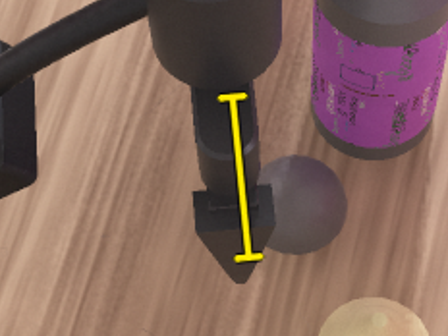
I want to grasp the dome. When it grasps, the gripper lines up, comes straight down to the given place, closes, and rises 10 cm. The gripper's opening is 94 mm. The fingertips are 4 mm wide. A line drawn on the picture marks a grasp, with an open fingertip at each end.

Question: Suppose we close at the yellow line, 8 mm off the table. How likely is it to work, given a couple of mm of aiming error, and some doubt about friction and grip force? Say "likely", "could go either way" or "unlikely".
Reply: unlikely
